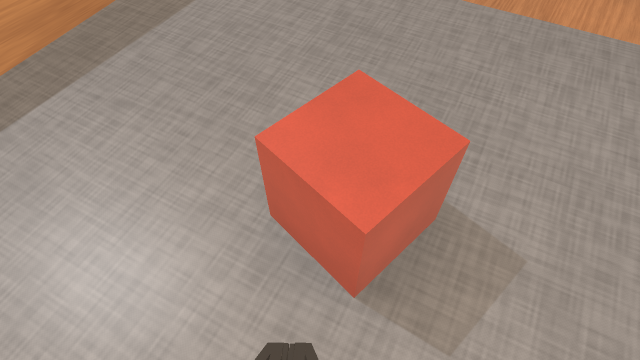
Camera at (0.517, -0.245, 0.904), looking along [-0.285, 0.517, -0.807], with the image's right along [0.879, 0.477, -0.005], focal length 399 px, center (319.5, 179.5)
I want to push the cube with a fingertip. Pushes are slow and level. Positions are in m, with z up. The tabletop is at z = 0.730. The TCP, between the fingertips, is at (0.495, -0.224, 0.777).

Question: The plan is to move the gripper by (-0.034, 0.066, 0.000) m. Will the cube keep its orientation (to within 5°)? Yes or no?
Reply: No

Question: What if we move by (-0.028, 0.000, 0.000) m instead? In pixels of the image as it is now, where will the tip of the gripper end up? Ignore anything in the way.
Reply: (214, 309)

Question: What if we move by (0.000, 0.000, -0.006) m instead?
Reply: (290, 357)

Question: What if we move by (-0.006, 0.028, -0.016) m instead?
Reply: (316, 285)

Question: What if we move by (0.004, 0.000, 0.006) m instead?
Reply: (299, 354)
